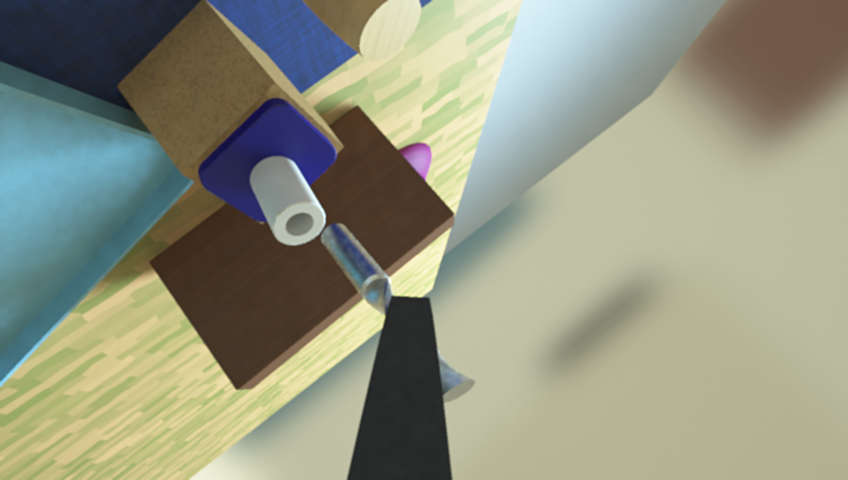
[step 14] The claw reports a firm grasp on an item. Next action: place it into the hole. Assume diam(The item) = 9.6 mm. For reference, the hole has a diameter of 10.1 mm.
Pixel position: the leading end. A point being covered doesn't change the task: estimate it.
[333, 234]

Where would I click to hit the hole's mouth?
[299, 224]

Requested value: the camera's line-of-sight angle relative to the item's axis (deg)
34°

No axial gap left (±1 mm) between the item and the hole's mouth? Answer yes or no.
no

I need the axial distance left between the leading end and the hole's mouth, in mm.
9.3 mm

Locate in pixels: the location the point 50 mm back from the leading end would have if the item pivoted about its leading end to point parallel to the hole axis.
[397, 342]

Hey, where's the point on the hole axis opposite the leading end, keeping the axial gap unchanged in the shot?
[308, 241]

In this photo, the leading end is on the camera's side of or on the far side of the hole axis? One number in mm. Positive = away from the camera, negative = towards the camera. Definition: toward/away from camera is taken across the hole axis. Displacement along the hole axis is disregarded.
3.0

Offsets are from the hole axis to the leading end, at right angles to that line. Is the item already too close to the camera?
No

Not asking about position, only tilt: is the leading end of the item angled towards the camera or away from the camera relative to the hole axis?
away

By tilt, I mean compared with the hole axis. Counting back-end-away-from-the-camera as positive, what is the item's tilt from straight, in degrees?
-11 degrees
